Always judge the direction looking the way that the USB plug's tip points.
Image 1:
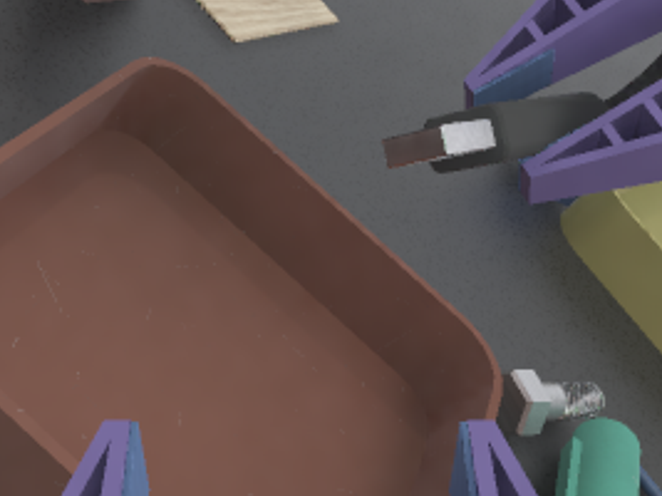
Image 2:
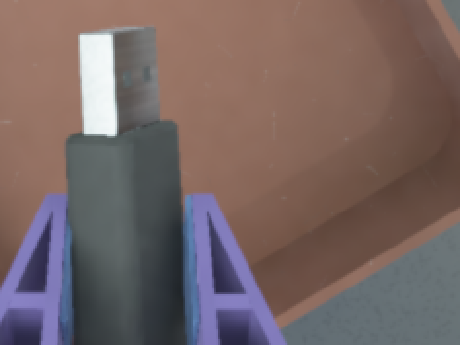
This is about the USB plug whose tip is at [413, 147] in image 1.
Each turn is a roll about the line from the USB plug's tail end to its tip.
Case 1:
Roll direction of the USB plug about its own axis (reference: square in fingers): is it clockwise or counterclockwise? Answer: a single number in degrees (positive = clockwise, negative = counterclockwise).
-27.7
